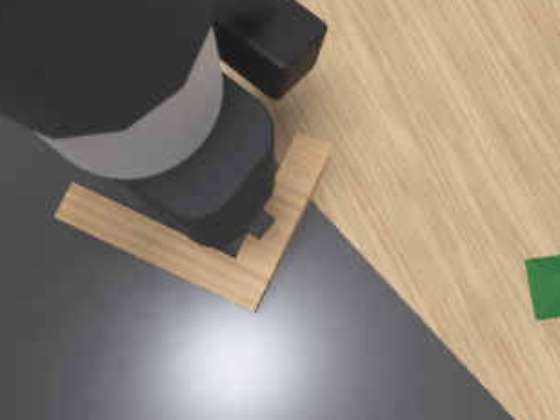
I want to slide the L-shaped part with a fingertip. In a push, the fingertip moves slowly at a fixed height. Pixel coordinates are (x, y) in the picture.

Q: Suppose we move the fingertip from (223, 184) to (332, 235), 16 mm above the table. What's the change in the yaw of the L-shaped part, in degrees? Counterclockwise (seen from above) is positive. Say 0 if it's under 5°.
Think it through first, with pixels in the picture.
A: In the picture, it goes mostly right.
The center of mass is at (213, 232).
The push's line passes above the center of mass.
Pushing right, above the center of mass, turns it clockwise.
Answer: -21
